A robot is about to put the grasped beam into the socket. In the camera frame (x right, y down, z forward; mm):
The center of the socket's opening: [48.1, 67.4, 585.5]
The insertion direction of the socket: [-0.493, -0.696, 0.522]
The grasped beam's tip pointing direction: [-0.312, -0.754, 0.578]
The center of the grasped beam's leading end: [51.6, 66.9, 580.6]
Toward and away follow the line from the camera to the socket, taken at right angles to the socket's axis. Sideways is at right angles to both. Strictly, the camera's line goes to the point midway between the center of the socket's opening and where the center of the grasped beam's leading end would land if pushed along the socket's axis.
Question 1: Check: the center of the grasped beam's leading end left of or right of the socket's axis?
right
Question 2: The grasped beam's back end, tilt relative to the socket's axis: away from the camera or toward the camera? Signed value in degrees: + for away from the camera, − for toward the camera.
-4.6
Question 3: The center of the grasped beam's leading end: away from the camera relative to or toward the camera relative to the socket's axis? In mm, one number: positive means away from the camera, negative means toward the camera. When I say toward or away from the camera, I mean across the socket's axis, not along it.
-3.3
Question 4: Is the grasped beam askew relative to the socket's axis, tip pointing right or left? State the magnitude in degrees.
right, 10.5°
